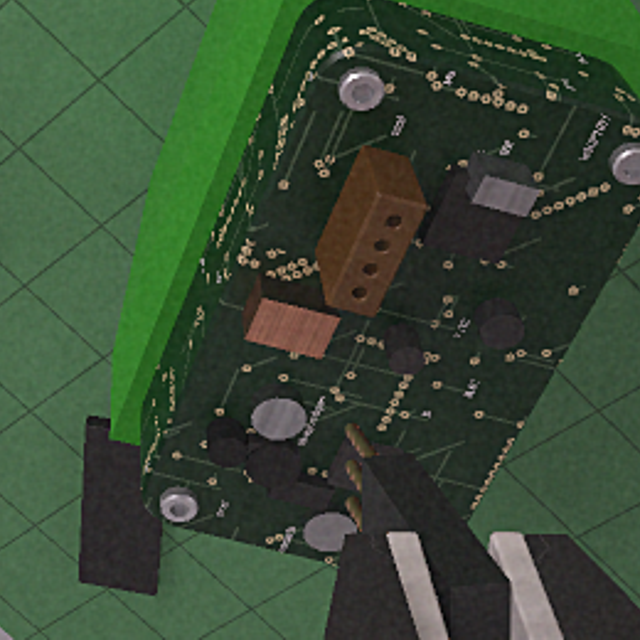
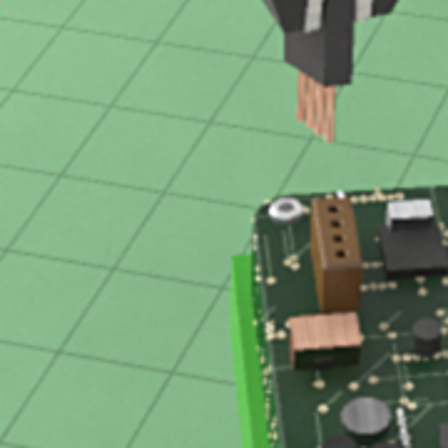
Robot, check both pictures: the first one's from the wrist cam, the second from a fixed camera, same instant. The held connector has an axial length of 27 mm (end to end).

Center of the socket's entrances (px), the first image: (376,258)
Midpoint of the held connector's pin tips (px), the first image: (352,484)
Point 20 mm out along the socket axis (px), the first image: (417,395)
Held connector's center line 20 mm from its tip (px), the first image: (441,625)
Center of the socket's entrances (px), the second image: (337,230)
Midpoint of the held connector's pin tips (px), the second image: (314,130)
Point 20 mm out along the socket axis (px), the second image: (342,130)
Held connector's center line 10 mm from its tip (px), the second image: (317,64)
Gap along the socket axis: 26.0 mm
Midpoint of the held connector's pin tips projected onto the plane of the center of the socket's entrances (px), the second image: (308,262)
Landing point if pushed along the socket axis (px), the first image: (313,293)
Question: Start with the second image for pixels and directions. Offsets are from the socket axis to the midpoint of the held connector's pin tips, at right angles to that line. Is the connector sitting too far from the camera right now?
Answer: No
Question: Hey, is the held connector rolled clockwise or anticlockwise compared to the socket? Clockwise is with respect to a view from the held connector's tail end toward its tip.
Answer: Anticlockwise
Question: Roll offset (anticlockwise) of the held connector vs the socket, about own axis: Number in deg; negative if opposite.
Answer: 16
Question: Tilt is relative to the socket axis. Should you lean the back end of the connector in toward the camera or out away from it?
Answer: toward
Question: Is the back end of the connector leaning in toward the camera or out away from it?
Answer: away
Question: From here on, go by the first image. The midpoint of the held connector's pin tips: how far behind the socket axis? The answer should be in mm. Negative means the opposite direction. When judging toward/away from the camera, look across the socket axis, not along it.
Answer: 3.1
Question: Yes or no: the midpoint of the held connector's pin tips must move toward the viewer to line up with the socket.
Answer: Yes
